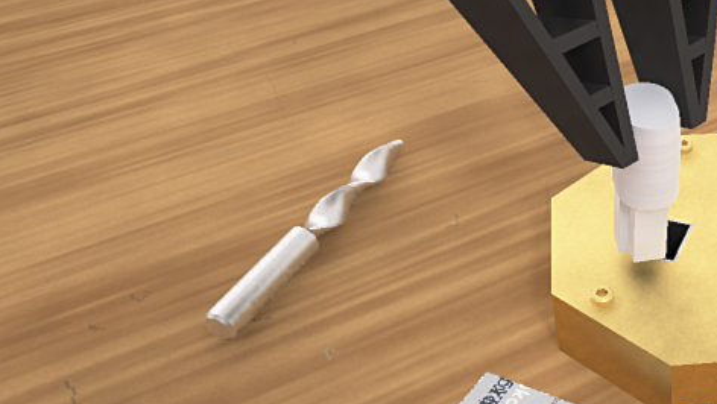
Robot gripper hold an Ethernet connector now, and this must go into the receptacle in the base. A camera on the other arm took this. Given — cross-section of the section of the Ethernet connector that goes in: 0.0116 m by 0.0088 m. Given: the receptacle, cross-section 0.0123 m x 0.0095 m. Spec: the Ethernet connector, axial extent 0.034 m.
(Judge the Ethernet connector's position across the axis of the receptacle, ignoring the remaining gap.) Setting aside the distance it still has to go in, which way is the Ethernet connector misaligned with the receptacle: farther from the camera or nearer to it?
Nearer
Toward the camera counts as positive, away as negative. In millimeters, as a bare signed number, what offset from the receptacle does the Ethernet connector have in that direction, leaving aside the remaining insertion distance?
4.1
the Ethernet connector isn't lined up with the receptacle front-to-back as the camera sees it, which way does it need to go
back, away from the camera
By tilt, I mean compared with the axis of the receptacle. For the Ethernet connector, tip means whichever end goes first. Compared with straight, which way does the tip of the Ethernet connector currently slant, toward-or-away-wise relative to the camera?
Away from the camera
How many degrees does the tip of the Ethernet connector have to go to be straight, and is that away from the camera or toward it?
3°, toward the camera
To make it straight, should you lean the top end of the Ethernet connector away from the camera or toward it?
away
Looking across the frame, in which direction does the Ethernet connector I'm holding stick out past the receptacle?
To the left.
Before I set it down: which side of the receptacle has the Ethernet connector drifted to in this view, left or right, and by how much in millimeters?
Left, 4.8 millimeters
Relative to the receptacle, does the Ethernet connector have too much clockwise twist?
No.
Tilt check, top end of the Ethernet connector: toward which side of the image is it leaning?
Right
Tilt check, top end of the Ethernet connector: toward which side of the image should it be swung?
Left
